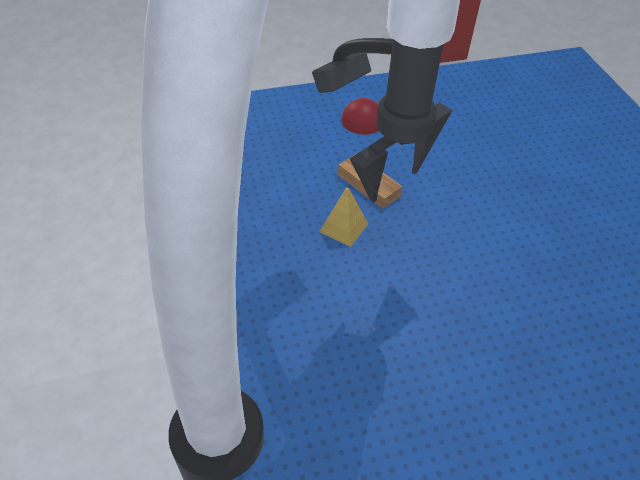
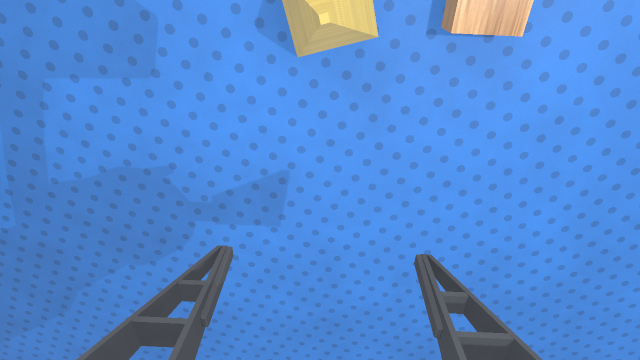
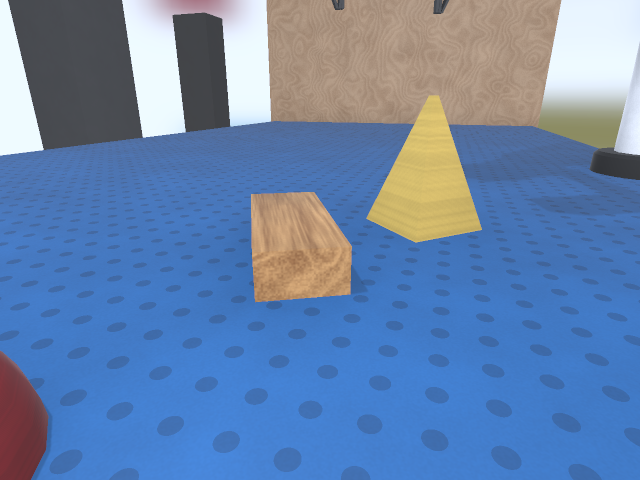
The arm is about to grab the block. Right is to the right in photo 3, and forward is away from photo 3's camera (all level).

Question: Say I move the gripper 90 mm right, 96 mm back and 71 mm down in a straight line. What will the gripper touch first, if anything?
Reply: Nothing
